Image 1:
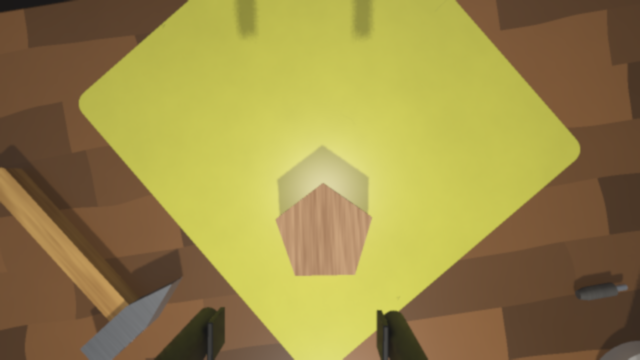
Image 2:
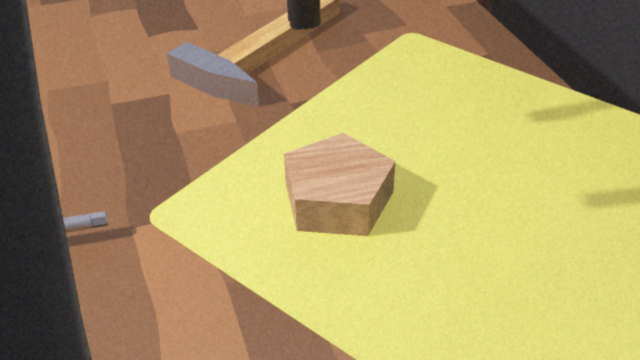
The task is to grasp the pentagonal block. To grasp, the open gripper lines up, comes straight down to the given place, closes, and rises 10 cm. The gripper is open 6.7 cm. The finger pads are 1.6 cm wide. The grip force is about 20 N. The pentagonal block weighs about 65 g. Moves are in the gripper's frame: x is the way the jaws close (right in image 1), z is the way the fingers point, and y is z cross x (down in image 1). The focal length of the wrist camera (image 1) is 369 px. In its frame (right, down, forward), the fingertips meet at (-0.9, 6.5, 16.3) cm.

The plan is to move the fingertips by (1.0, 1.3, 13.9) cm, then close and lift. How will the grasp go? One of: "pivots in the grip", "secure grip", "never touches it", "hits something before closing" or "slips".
secure grip

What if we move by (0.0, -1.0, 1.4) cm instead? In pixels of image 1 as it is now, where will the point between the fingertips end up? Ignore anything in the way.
(302, 293)

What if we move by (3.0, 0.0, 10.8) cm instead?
(351, 268)
